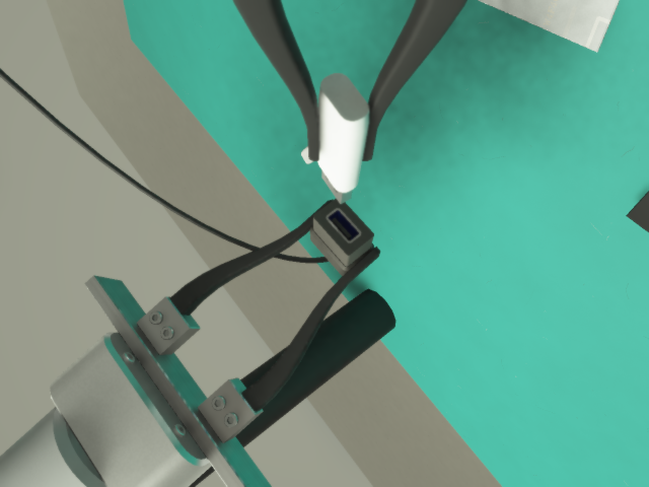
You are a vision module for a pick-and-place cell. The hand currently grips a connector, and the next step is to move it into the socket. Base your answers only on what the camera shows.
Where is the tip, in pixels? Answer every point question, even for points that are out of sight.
(336, 187)
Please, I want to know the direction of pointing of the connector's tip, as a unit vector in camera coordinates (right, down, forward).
[-0.03, 0.33, 0.94]
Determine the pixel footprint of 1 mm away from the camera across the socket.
2.5
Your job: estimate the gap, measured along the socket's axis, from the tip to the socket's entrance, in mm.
21.3 mm
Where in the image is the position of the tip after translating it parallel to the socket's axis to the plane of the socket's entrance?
(334, 212)
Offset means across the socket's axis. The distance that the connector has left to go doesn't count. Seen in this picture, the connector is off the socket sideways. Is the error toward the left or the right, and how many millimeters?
Toward the left, 3.7 mm
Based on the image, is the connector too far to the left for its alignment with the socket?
Yes
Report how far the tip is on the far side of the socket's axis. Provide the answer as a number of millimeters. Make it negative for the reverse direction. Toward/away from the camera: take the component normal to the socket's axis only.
4.8
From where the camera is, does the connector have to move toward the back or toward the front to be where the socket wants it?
front
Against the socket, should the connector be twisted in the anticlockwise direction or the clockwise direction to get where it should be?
anticlockwise
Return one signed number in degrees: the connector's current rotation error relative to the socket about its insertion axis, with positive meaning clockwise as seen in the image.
8
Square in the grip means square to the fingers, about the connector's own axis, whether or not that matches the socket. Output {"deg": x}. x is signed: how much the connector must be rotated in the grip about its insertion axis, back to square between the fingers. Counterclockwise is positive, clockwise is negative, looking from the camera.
{"deg": -32}
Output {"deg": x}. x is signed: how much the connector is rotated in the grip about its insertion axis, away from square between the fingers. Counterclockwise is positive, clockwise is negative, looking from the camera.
{"deg": 32}
